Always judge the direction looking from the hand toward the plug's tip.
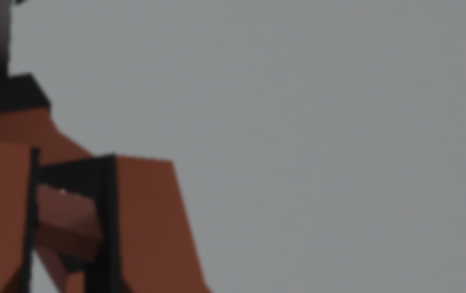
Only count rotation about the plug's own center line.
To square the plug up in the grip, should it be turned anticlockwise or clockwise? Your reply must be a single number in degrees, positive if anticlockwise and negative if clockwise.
10

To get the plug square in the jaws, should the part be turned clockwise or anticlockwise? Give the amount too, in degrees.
10° anticlockwise
